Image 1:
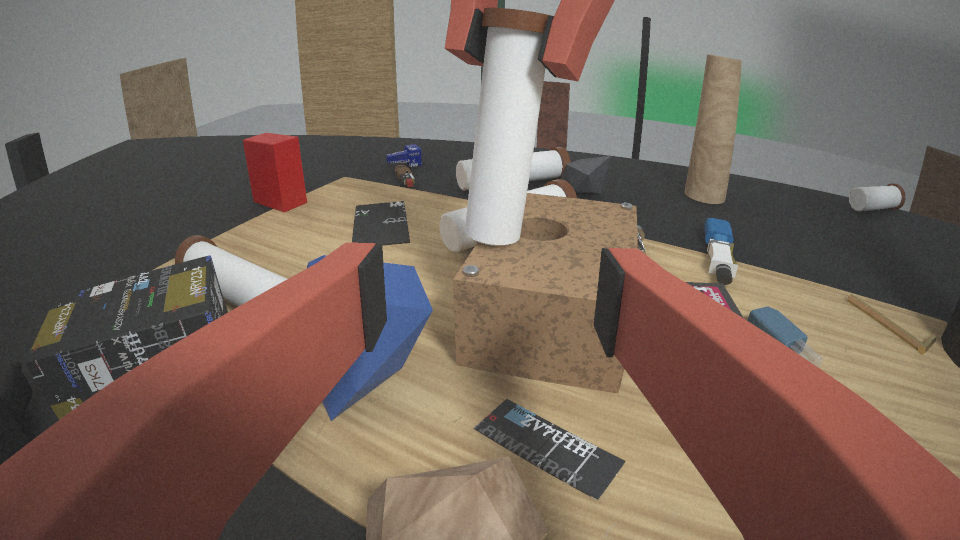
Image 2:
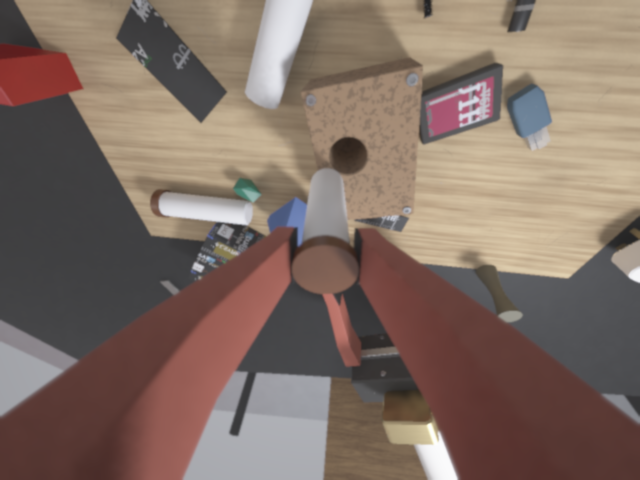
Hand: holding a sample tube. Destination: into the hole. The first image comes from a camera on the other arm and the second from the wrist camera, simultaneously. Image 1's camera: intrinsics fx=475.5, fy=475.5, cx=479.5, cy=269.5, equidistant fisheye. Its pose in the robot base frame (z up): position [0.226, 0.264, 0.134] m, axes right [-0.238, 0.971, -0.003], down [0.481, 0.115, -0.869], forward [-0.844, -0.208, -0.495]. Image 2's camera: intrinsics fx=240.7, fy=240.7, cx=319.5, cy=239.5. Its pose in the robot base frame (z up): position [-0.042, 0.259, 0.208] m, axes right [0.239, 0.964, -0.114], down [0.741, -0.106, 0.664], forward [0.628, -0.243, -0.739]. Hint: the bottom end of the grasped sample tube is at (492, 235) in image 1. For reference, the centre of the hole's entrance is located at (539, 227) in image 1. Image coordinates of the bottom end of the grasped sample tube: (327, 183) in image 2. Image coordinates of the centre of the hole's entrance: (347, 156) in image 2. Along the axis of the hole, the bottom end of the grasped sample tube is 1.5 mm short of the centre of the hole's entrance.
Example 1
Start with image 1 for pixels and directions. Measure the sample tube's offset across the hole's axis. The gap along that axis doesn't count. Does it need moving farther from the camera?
Yes.
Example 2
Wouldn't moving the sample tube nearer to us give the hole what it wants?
No
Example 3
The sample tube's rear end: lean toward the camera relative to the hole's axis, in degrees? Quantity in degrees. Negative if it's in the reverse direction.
-3
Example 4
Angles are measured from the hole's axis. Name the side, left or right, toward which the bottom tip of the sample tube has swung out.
left
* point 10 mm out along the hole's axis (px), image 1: (540, 207)
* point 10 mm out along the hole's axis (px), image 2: (347, 163)
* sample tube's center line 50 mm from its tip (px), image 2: (326, 218)
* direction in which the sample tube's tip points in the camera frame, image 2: [0.03, -0.59, 0.80]
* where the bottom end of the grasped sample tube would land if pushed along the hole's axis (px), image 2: (327, 182)
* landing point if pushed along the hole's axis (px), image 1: (492, 238)
